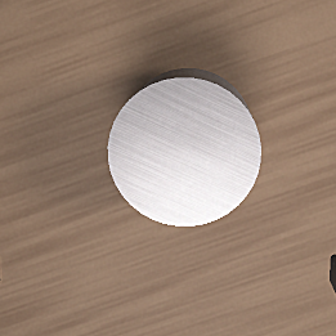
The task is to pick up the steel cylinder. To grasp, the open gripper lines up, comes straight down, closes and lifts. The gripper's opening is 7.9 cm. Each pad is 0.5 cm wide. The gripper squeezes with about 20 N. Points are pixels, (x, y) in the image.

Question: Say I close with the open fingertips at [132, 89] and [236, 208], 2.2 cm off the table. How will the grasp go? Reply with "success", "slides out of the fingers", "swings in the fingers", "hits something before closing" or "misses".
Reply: success
